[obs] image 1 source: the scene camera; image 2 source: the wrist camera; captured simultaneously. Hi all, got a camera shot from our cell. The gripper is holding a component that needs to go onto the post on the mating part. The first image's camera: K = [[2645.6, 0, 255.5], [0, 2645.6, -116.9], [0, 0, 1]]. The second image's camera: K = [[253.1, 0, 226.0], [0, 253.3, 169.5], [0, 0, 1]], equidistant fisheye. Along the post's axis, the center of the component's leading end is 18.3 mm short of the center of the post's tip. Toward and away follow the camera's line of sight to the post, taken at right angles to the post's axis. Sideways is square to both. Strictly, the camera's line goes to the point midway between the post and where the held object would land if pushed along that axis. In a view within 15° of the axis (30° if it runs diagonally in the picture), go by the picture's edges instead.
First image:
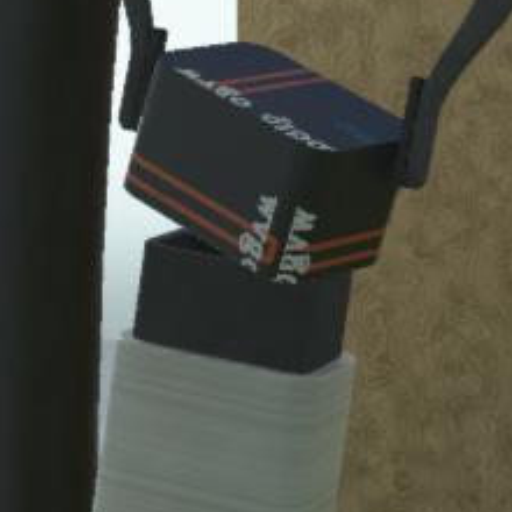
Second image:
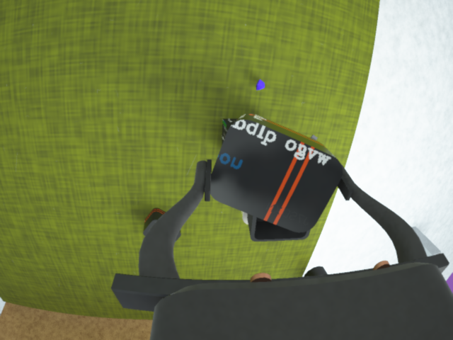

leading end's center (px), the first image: (249, 222)
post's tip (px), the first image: (250, 251)
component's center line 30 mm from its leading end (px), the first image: (284, 103)
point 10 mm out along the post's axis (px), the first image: (255, 212)
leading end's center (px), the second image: (273, 160)
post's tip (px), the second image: (283, 224)
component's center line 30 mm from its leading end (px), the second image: (275, 178)
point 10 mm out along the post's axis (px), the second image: (286, 233)
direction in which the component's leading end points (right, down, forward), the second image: [0.15, -0.30, 0.94]
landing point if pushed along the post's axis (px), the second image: (267, 148)
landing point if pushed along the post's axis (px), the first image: (238, 300)

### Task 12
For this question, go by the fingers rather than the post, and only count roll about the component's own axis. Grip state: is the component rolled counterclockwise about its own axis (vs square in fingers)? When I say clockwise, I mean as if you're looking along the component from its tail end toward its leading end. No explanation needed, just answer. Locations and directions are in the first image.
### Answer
no

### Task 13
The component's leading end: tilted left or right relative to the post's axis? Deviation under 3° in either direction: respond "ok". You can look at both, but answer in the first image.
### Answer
left

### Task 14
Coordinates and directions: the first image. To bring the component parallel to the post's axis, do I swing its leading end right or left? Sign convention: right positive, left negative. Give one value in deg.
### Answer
8

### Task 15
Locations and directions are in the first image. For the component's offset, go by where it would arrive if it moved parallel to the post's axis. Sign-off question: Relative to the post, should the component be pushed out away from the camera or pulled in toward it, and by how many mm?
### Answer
Out away from the camera, 63.8 mm

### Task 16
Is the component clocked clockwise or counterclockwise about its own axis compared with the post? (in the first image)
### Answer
clockwise

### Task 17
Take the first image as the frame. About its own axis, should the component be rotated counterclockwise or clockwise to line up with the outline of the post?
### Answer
counterclockwise

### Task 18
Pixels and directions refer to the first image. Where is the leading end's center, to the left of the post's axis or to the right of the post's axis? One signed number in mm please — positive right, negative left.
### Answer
-1.2

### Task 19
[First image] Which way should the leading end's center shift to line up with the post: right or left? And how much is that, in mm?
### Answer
right, 1.2 mm

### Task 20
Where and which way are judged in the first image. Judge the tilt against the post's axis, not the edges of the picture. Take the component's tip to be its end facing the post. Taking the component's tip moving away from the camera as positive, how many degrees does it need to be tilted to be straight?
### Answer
-12°

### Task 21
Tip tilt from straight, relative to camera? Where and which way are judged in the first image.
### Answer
12° away from the camera.
